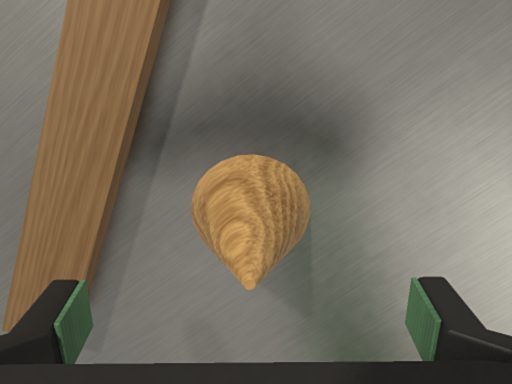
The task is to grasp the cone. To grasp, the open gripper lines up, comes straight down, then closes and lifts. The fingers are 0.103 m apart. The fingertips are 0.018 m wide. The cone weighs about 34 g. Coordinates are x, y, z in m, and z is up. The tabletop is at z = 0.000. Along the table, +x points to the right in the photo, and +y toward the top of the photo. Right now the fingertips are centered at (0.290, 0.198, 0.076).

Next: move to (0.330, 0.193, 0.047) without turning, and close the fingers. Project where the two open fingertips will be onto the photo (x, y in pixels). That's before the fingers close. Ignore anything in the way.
(218, 269) and (483, 267)

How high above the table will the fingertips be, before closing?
0.047 m

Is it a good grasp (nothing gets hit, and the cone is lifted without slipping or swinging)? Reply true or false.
true
